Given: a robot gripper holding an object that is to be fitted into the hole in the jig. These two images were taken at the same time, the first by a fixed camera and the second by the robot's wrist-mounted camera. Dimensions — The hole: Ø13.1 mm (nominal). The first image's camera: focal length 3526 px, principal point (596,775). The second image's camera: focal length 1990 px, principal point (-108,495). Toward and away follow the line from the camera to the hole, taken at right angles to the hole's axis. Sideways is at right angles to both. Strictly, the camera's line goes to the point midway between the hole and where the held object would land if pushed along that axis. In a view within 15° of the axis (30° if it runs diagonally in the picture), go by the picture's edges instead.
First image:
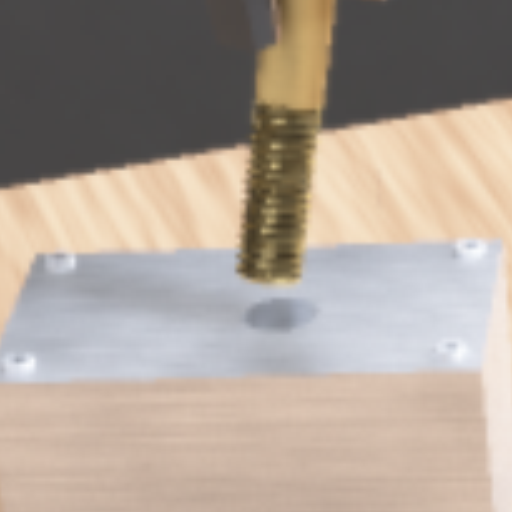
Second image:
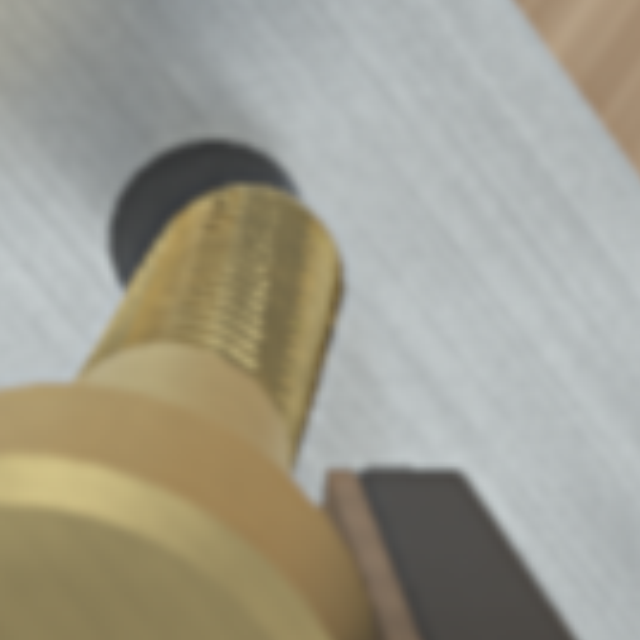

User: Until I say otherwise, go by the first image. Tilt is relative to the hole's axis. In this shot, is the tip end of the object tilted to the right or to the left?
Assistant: It's tilted to the left.
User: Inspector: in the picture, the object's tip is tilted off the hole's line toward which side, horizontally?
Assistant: Left
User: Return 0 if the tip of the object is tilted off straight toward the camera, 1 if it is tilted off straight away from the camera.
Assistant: 0
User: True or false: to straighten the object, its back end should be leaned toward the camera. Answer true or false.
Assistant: true
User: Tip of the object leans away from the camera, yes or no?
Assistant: No
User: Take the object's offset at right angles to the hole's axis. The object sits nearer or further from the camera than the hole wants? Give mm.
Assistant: Nearer, 1 mm.
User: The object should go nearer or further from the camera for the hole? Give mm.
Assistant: Further, 1 mm.
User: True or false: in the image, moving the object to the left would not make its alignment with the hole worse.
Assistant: False
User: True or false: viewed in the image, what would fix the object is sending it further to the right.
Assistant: True
